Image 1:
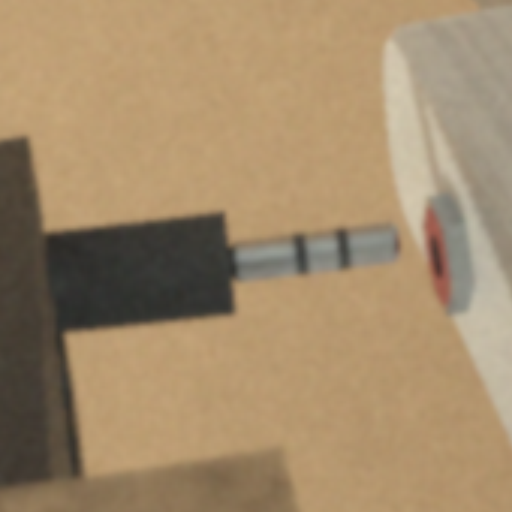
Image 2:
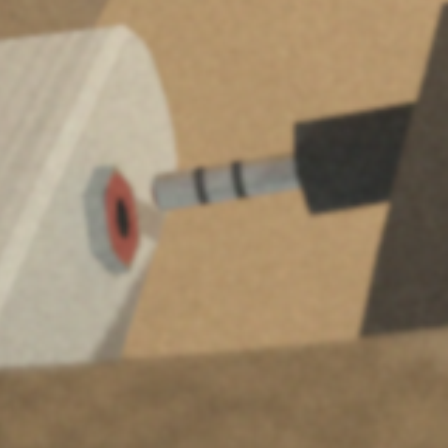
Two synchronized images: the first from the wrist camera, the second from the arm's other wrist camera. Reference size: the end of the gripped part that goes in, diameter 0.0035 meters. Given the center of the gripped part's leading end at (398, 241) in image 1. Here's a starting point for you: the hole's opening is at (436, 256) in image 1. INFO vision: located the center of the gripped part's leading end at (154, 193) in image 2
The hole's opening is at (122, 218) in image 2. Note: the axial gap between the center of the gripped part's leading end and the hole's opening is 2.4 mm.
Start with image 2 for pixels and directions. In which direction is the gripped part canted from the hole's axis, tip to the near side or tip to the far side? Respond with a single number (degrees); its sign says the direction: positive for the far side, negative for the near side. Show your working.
If it were straight, the gripped part would be seen about 72° from end-on
It's seen about 76° from end-on
Its back end leans 76 - 72 = 4° to the far side, so its tip points to the near side
Answer: -4

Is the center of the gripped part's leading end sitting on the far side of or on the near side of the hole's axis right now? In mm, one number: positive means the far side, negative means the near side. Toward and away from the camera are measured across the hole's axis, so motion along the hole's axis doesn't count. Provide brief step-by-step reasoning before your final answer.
Image 2: tip at (154, 193), hole at (122, 218)
Image 1: tip at (398, 241), hole at (436, 256)
Let g be the gap along the axis, d the offset away from image 2's camera, and s the offset downward in image 2
s ≈ -2.0 mm
In image 2 it looks 3.2 mm out along the axis: 0.94 g + 0.34 d = 3.2
In image 1 it looks -1.9 mm across the axis (down is positive): -0.91 d - 0.41 s = -1.9
Solving: g = 2.3 mm, d = 3.0 mm
Answer: 3.0

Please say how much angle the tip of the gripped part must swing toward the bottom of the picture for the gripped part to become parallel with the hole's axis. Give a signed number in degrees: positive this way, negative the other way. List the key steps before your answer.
Tip at (154, 193)
20 mm back along its center line: (368, 157)
If it were straight, that would be at (368, 168)
The difference has a component of 10.3 px toward the top of the picture
At about 11.14 px/mm, that's 10.3 / 11.14 = 0.9 mm
Its back end leans asin(0.9 / 20) = 3° that way, so its tip points toward the bottom of the picture
Answer: -3
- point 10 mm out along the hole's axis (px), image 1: (316, 279)
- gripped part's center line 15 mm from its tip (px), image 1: (218, 264)
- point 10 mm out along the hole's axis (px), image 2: (228, 207)
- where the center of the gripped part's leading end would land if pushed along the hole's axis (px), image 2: (130, 195)
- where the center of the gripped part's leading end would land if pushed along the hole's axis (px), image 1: (426, 236)

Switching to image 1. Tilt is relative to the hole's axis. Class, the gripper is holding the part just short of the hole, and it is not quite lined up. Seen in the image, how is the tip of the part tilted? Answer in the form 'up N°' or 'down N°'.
down 3°

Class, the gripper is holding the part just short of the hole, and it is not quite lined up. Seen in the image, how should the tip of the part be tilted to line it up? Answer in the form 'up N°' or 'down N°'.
up 3°
